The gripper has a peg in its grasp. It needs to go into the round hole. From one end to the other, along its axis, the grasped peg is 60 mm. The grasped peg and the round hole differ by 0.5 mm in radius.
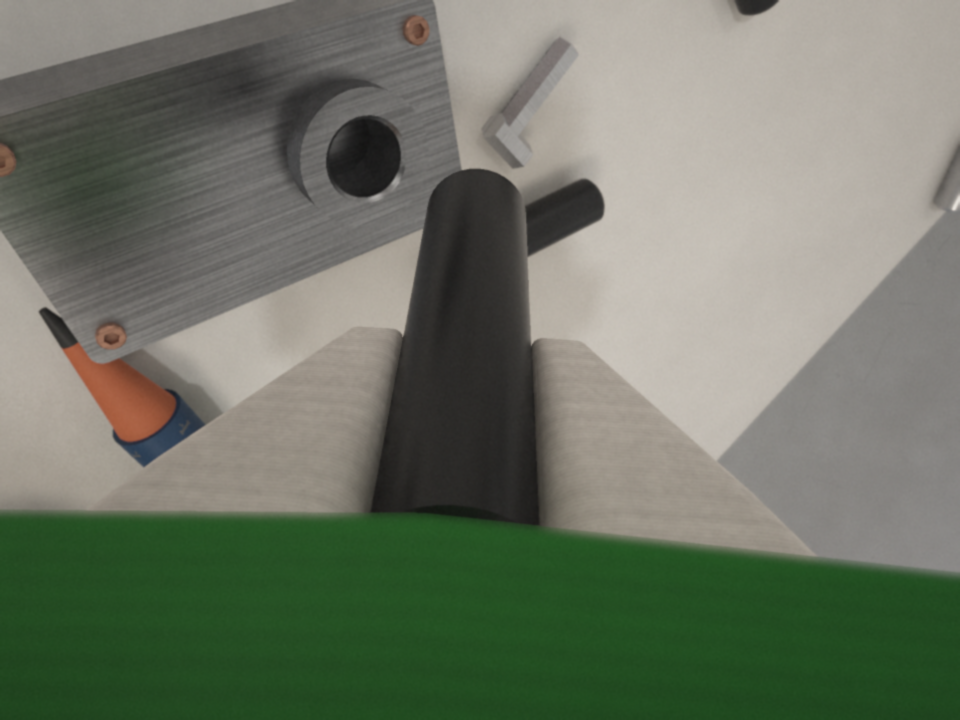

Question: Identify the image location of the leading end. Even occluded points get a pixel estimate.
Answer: (476, 211)
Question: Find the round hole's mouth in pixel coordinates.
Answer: (367, 160)
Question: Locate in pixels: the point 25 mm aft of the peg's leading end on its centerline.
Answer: (469, 312)
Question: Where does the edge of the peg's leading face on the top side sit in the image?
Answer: (476, 172)
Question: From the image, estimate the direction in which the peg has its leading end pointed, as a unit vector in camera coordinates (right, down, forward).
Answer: [0.03, -0.67, 0.74]
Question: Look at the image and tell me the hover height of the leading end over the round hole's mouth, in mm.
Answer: 42.9
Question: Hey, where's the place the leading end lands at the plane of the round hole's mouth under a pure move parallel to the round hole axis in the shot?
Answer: (362, 138)
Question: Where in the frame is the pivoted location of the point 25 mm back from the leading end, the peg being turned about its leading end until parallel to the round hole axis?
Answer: (582, 278)
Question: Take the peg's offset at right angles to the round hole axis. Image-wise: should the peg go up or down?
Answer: Down
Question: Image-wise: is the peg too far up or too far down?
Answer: Too far up
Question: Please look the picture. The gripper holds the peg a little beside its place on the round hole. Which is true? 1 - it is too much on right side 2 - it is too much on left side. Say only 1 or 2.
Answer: 2
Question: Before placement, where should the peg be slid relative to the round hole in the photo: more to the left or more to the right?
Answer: It should be slid more to the right.
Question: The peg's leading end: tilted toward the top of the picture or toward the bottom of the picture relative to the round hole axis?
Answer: up
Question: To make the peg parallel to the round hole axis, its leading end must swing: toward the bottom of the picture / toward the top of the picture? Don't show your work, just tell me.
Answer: down
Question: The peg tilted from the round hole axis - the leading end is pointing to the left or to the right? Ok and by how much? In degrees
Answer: 34 degrees right
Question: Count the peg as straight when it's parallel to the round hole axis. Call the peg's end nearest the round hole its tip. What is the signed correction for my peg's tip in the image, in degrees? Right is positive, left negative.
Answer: -34°
